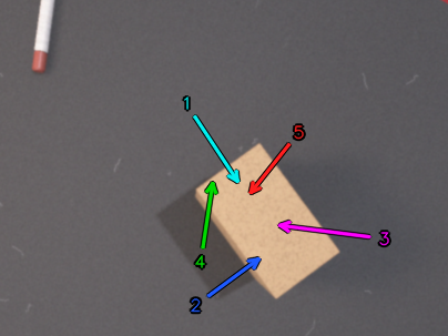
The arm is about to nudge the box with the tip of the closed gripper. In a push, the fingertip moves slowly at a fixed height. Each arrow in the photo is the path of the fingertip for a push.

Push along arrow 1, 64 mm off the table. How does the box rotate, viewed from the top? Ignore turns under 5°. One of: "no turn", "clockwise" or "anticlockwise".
no turn
